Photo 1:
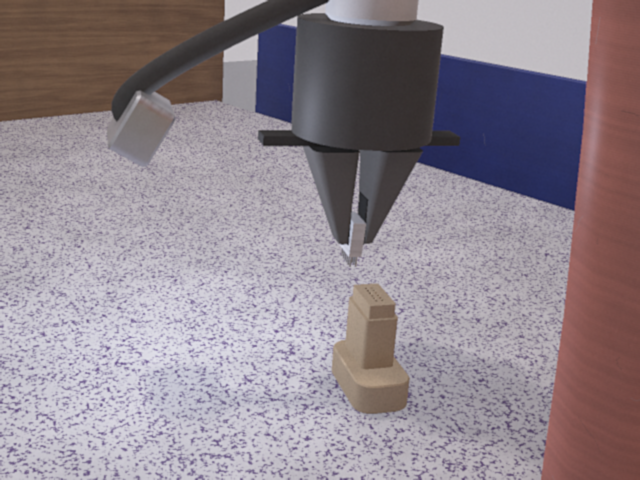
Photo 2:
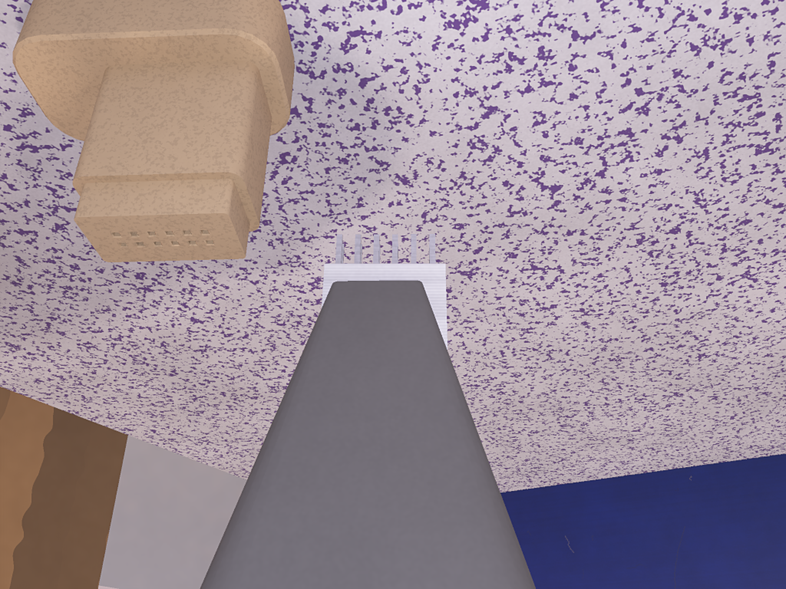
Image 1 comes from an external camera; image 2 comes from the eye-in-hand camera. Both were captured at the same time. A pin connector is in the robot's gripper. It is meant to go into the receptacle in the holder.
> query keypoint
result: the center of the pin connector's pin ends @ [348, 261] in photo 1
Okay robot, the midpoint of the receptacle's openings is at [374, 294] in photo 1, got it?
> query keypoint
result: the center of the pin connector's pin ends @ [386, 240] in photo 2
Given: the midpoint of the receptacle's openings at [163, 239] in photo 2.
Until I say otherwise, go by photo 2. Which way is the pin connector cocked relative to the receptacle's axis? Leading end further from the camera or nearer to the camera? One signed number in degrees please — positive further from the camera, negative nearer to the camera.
-3

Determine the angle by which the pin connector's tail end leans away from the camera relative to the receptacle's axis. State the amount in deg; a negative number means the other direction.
3

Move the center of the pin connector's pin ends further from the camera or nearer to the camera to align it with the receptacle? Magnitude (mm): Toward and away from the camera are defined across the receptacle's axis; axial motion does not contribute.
further, 12.1 mm

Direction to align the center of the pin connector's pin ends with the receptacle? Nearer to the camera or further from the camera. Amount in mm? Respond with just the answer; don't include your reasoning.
further, 12.1 mm
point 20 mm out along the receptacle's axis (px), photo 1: [377, 261]
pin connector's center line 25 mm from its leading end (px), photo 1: [353, 223]
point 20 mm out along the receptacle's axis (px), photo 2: [145, 329]
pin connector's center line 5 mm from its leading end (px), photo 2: [385, 263]
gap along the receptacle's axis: 2.7 mm
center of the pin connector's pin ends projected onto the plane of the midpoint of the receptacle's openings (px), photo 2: [386, 228]
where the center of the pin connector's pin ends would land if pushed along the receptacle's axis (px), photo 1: [348, 265]

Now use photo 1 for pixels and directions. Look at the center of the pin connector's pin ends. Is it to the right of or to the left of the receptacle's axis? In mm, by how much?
left, 17.0 mm

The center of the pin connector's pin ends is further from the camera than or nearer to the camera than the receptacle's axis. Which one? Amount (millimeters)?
further, 40.8 mm

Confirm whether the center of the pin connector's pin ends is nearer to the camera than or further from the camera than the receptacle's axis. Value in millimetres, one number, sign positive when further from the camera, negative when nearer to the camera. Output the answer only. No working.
40.8
